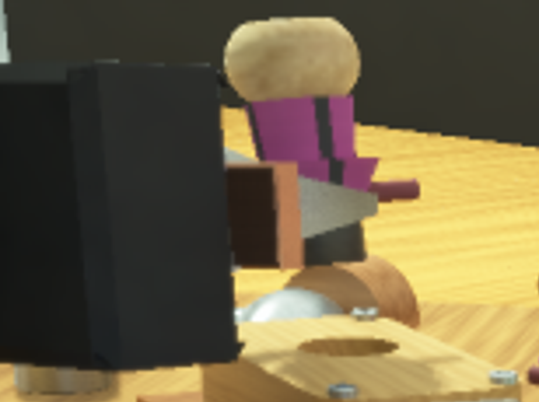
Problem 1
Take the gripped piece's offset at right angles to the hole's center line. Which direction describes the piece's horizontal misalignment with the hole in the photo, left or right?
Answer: Left
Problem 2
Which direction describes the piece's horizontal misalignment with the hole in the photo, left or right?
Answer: Left
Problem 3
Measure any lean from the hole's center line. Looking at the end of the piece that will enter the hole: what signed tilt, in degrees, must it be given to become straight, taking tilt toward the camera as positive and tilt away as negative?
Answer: -9°
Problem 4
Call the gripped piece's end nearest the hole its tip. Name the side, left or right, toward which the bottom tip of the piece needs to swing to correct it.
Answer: left
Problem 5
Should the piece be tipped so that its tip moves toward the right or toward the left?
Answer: Its tip should move toward the left.
